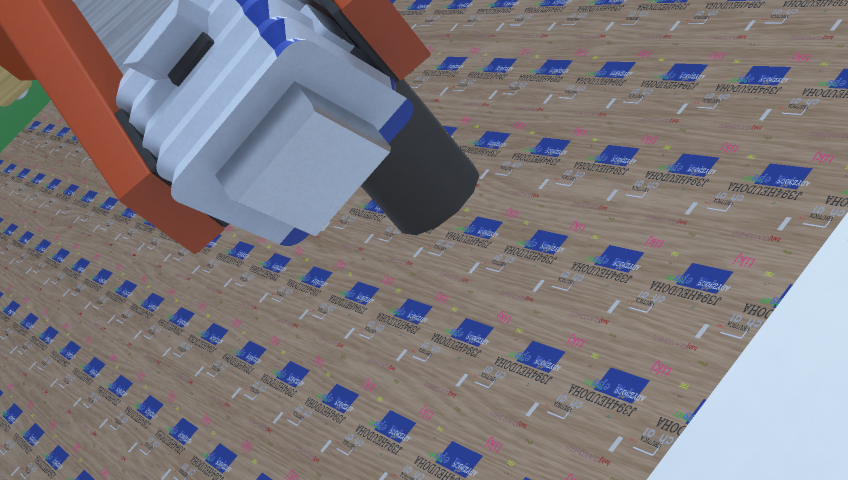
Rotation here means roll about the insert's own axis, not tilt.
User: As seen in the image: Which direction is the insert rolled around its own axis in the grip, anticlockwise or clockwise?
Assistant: Anticlockwise

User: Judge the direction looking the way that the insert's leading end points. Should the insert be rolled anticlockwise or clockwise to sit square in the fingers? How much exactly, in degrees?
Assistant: 13° anticlockwise
